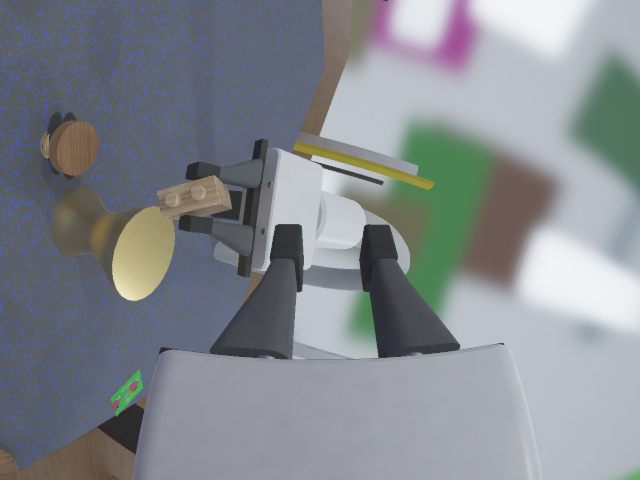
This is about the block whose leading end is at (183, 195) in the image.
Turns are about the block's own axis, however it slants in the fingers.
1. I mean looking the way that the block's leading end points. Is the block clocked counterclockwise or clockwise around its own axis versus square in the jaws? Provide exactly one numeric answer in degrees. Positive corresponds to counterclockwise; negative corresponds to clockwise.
-20
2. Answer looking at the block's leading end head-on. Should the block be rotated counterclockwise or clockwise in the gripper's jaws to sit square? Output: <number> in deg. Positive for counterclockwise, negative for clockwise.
-20
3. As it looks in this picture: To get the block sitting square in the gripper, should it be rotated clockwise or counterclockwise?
clockwise
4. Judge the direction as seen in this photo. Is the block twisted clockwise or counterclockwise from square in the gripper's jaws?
counterclockwise
